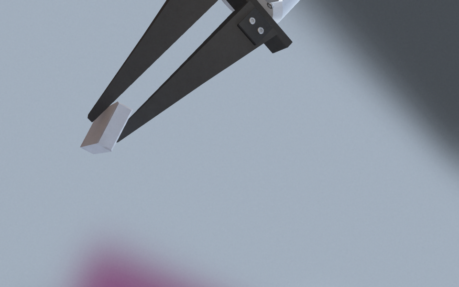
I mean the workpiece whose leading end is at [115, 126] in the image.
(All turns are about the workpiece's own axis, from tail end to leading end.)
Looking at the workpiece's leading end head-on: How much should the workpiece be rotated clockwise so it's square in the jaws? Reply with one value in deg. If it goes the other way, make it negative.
17.1
